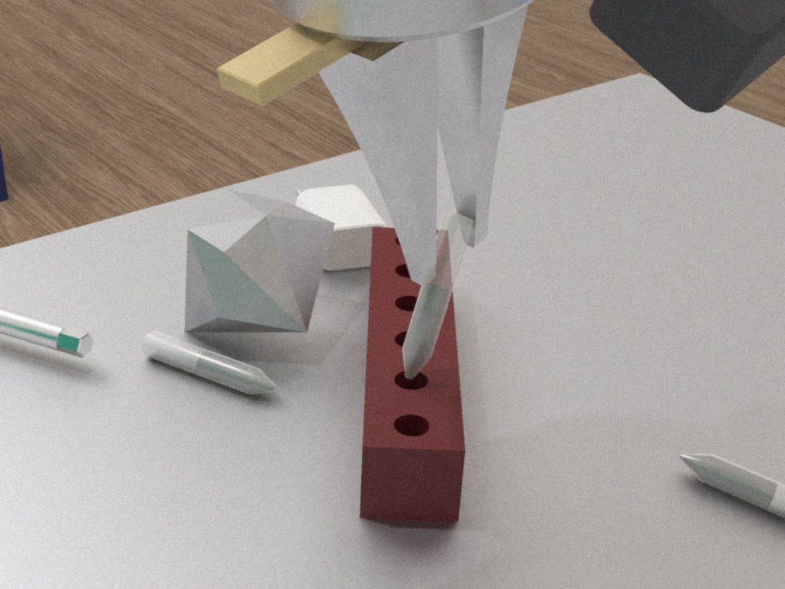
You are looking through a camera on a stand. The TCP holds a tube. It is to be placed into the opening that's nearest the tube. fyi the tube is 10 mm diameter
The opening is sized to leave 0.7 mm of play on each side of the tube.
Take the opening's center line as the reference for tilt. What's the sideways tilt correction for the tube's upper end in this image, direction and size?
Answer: Left, 13°
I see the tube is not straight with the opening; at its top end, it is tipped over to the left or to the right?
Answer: It is tipped to the right.
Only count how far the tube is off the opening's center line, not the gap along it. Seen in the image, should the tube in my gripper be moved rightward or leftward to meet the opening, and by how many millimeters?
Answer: Rightward, 0.7 mm
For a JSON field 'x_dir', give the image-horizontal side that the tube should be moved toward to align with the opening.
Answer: right
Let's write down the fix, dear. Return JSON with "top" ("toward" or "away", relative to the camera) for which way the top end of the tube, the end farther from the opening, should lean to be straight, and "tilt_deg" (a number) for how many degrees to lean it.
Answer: {"top": "toward", "tilt_deg": 16}
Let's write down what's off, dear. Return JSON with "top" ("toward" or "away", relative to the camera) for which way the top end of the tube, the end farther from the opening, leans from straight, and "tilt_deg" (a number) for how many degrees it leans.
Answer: {"top": "away", "tilt_deg": 16}
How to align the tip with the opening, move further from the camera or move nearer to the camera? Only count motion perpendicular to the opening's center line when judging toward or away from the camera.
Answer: further
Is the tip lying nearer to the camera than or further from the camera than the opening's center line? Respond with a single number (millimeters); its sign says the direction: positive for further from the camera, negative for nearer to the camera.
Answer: -1.0
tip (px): (409, 377)
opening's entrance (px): (411, 380)
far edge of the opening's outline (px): (411, 370)
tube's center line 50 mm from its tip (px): (452, 237)
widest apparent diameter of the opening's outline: 34 px
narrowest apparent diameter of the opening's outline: 19 px
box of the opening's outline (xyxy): [394, 370, 428, 390]
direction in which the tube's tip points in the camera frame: [-0.28, 0.93, 0.24]
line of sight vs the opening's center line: 55 deg
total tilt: 21 deg
